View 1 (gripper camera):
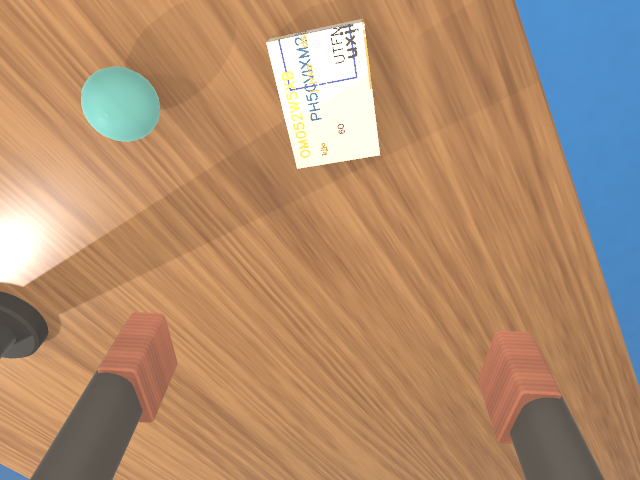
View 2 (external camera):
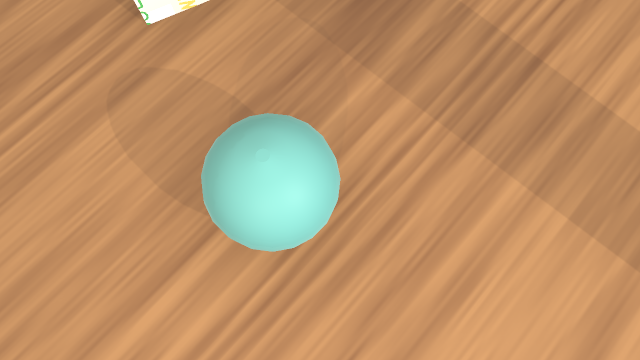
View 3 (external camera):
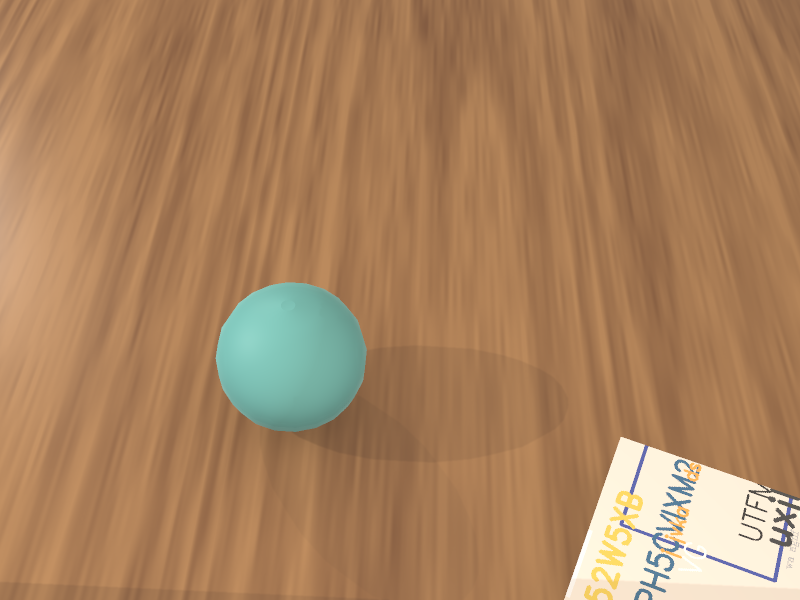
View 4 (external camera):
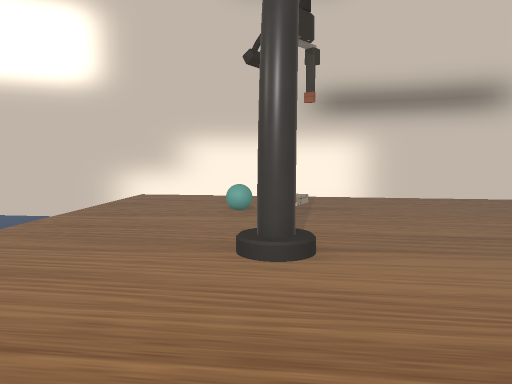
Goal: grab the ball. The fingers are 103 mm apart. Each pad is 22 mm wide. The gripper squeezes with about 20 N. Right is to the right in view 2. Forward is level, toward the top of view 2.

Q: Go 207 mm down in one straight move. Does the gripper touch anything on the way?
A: No.
